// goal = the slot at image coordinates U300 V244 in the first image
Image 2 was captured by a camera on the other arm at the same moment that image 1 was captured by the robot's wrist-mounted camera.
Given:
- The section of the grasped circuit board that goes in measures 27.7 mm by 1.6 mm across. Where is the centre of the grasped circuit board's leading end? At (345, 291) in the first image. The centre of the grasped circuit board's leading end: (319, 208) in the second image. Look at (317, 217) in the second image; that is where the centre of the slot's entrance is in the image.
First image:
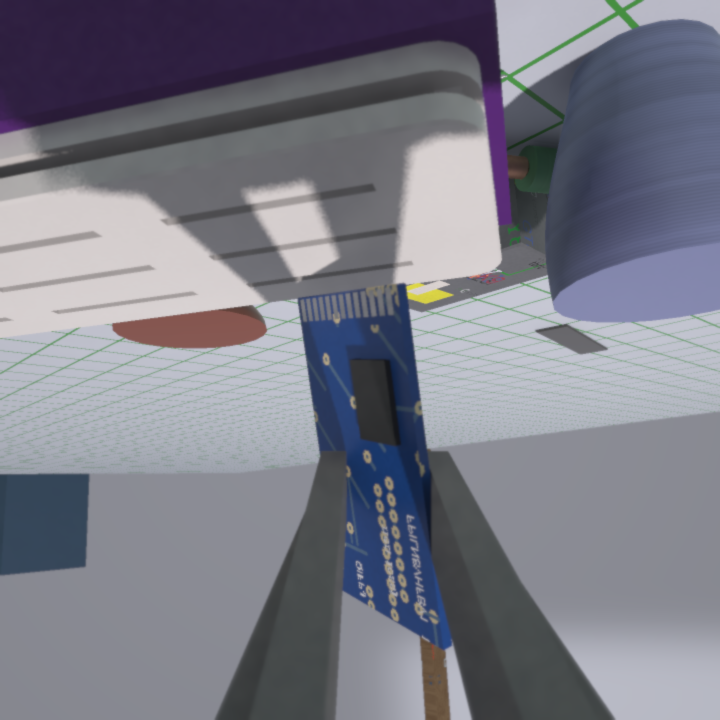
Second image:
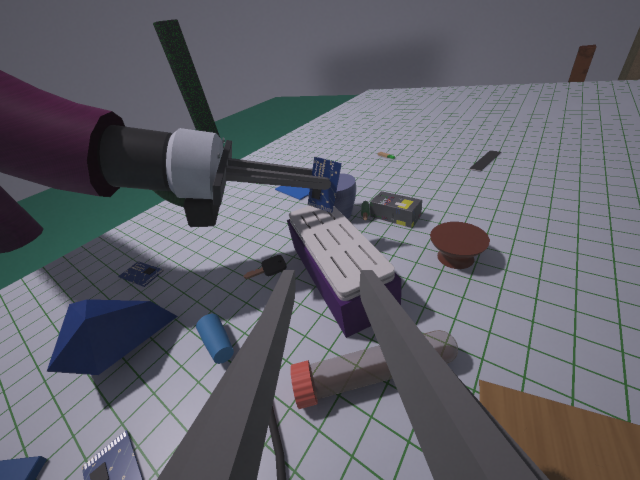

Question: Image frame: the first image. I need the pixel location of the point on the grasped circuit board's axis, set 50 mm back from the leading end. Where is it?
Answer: (389, 610)
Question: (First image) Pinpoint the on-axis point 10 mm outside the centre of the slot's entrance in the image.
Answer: (302, 311)
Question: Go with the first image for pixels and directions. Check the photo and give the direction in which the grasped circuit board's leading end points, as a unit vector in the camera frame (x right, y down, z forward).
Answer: [-0.13, -0.99, -0.10]
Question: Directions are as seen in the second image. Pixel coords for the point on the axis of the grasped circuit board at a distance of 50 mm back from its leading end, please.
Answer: (327, 160)
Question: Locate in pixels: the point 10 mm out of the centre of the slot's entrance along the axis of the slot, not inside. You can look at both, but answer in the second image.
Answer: (316, 209)
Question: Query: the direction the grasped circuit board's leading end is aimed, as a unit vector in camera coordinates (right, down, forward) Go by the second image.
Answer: [-0.15, 0.87, 0.47]
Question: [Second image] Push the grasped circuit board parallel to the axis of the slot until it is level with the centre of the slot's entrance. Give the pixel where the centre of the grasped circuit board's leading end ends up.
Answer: (320, 213)
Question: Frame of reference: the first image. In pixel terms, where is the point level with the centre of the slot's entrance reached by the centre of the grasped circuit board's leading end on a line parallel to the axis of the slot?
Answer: (343, 253)
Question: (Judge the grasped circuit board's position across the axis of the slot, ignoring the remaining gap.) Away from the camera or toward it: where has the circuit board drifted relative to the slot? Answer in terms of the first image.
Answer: Away from it
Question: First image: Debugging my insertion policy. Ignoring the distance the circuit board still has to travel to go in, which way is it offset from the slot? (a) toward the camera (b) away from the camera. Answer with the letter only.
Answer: b
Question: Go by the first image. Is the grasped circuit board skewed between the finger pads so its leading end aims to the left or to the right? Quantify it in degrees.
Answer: left, 8 degrees
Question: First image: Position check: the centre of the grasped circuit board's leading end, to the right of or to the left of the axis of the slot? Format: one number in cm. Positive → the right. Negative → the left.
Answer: 0.62
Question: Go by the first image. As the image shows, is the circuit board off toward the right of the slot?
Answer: Yes
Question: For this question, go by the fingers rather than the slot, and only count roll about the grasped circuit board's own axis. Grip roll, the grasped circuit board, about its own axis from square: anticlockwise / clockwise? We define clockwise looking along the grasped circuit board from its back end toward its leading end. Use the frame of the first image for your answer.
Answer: clockwise
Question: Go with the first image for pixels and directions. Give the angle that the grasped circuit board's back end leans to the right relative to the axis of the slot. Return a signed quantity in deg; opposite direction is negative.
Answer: 6
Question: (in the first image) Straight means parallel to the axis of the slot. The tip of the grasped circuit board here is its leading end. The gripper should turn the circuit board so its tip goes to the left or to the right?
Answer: So the tip goes to the right.
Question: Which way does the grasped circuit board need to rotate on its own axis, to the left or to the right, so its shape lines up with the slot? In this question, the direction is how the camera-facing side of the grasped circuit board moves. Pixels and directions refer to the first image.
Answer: right
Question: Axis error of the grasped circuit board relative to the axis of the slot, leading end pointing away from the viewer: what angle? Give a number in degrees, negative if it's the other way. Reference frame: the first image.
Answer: -18
